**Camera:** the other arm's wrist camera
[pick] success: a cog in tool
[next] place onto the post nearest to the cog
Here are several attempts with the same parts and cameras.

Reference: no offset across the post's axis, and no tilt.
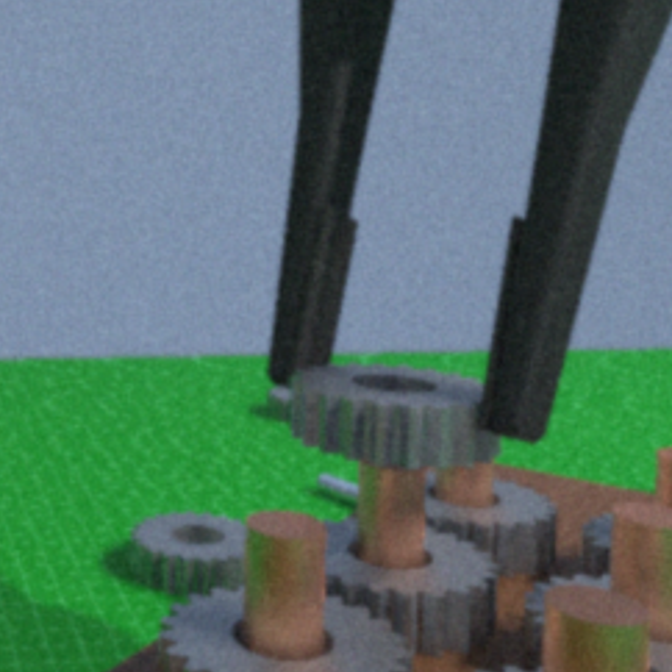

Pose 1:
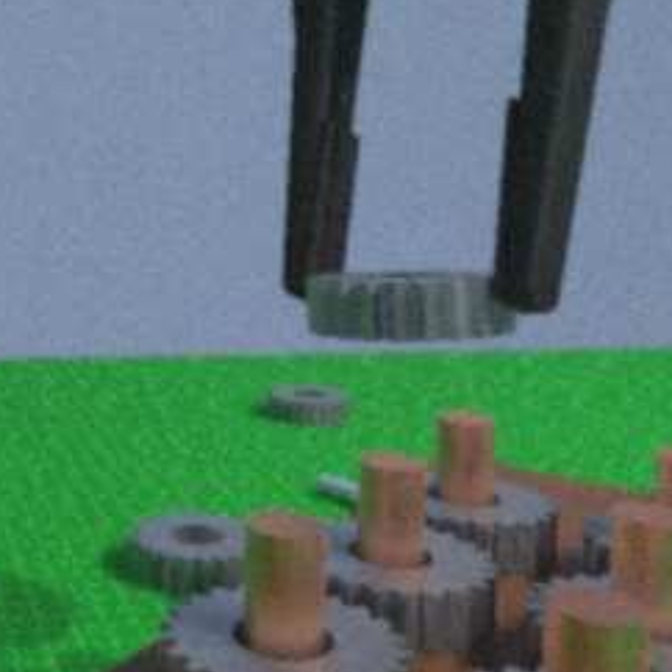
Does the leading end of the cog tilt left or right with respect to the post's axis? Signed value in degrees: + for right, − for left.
4.4
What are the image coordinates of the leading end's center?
(409, 330)
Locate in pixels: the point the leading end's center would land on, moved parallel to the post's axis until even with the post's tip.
(406, 456)

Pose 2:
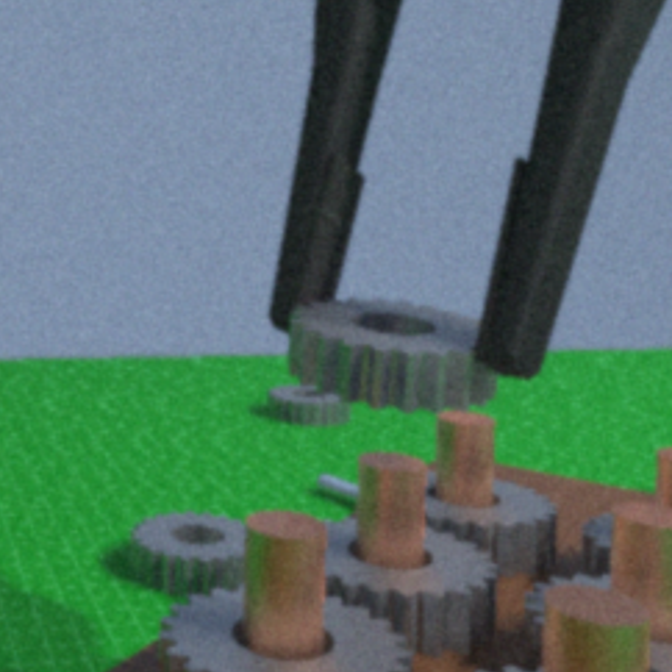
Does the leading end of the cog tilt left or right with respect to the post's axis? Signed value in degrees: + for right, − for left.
-2.6
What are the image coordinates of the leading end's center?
(389, 377)
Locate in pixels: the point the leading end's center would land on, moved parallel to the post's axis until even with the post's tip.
(387, 458)

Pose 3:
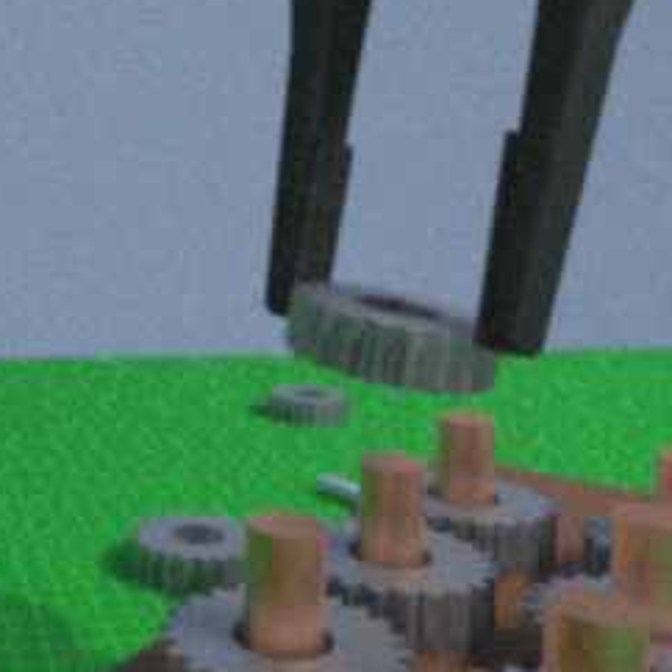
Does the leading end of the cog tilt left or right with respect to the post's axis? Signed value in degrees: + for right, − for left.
-8.3
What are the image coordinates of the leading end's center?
(386, 361)
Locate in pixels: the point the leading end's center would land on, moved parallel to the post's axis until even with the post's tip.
(383, 464)

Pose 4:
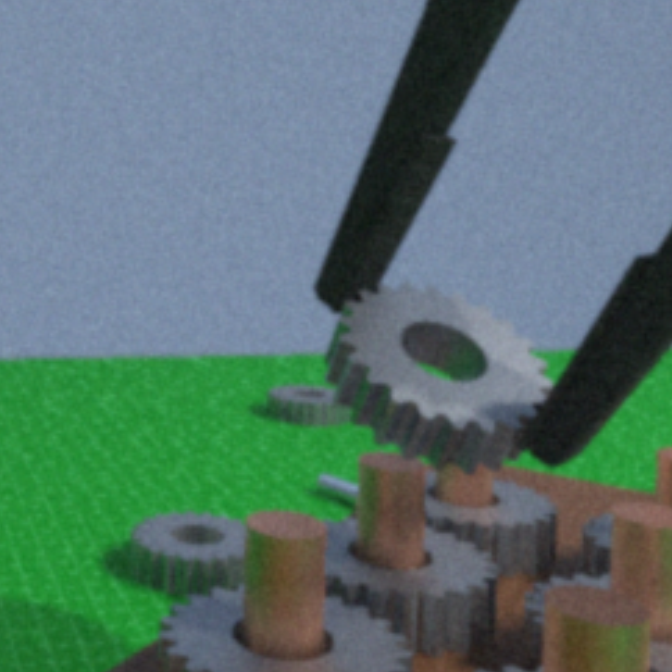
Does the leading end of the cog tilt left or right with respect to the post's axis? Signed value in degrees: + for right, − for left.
-16.0
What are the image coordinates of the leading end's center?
(425, 392)
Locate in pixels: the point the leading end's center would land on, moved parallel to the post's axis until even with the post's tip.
(423, 467)

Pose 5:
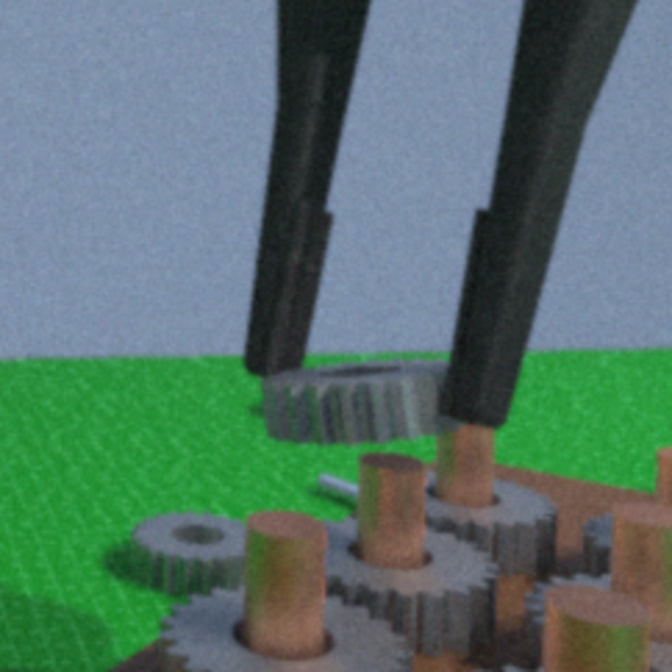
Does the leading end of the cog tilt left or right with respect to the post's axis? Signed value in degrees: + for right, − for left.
9.2
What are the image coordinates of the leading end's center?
(366, 426)
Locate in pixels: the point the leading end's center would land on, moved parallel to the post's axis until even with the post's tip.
(365, 454)

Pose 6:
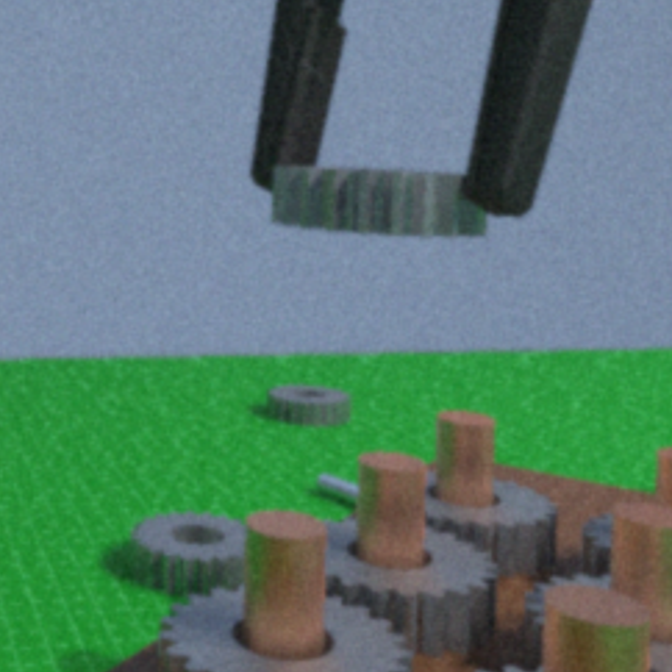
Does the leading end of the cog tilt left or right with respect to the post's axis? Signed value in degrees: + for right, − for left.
-1.0
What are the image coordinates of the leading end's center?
(376, 227)
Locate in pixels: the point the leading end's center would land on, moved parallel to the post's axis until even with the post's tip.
(370, 467)

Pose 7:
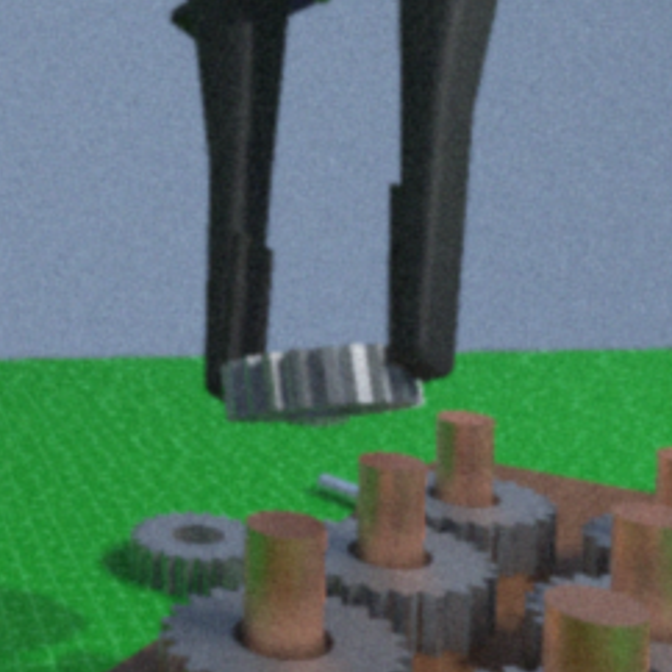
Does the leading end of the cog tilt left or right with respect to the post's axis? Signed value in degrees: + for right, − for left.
9.8
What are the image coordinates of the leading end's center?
(323, 413)
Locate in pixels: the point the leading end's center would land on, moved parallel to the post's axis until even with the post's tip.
(322, 446)
